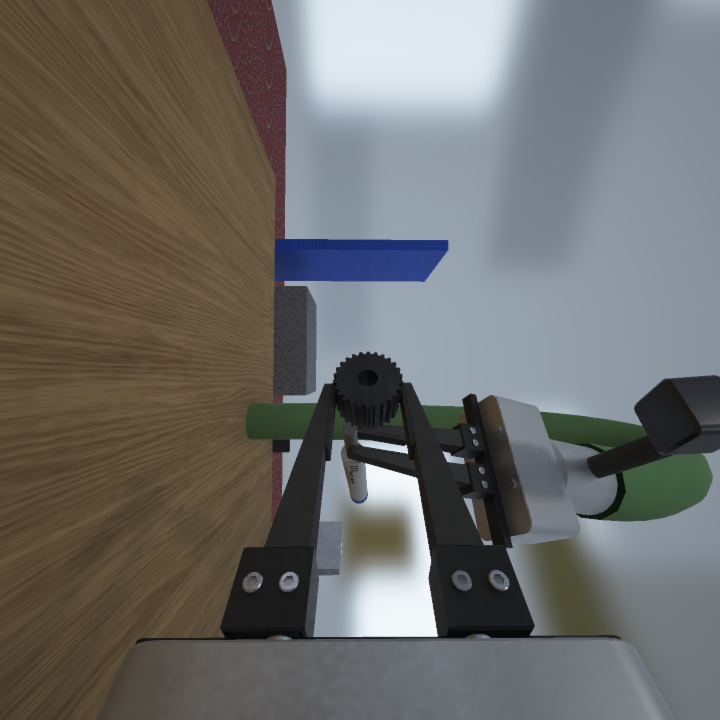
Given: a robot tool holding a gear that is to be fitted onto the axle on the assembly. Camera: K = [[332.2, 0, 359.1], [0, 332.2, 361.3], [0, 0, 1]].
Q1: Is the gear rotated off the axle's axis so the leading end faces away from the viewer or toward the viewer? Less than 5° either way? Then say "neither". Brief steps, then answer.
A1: If it were straight, the gear would be seen about 29° from end-on
It's seen about 32° from end-on
Its tail end leans 32 - 29 = 3° away from the viewer, so its leading end points toward the viewer
So: neither

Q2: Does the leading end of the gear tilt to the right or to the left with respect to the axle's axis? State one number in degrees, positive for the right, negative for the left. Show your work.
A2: Leading end at [367, 401]
10 mm back along its center line: [367, 388]
If it were straight, that would be at [367, 389]
The difference has a component of 0.6 px to the right
At about 2.37 px/mm, that's 0.6 / 2.37 = 0.3 mm
Its tail end leans asin(0.3 / 10) = 2° that way, so its leading end points to the left
So: -2

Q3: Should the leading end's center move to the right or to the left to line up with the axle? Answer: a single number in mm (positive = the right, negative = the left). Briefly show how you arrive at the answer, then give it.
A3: Leading end at [367, 401], axle at [349, 428]
Gap along the axis ≈ 26.3 mm
Pushed straight on, it lands at [368, 426]
Its miss has a component of 19.7 px to the right
Scale that way ≈ 1.96 px/mm
Offset = 19.7 / 1.96 = 10.1 mm
So: -10.1
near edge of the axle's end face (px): [349, 435]
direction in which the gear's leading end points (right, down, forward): [0.02, 0.63, 0.78]
